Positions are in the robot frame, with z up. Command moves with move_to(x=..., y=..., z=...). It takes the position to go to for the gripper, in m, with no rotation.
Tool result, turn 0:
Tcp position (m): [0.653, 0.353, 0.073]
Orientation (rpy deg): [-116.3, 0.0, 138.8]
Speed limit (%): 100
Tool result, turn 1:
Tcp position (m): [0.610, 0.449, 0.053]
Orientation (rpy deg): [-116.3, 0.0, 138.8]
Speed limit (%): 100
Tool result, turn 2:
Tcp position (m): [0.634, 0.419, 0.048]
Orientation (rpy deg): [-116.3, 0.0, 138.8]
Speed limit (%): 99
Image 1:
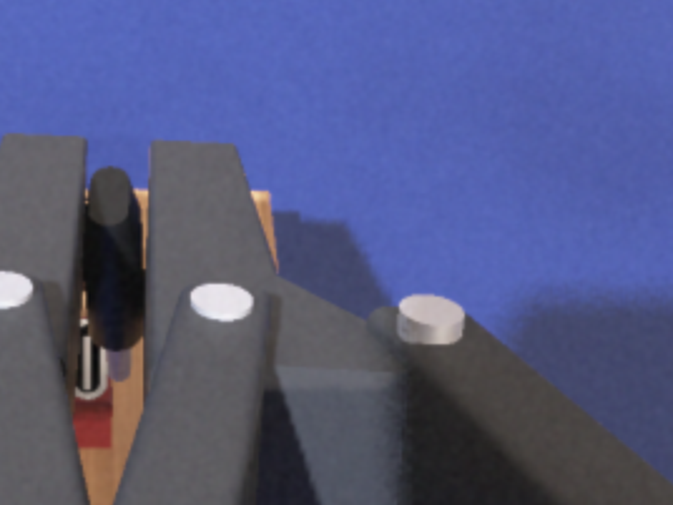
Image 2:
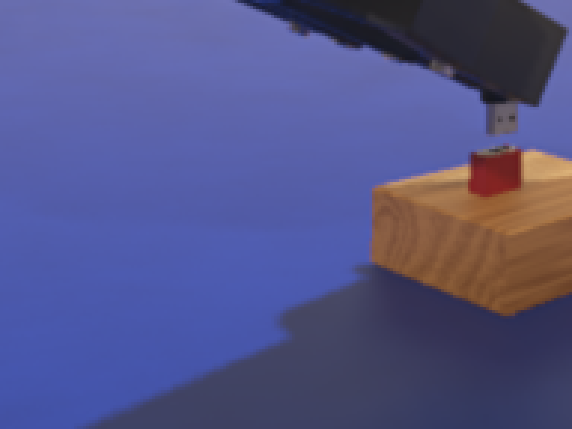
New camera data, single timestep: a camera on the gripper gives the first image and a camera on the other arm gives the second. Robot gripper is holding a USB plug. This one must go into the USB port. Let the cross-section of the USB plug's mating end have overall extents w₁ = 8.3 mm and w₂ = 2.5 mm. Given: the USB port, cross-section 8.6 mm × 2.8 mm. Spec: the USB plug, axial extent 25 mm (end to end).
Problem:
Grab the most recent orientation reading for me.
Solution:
[-116.3, 0.0, 138.8]

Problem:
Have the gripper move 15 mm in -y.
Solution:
move_to(x=0.634, y=0.404, z=0.048)
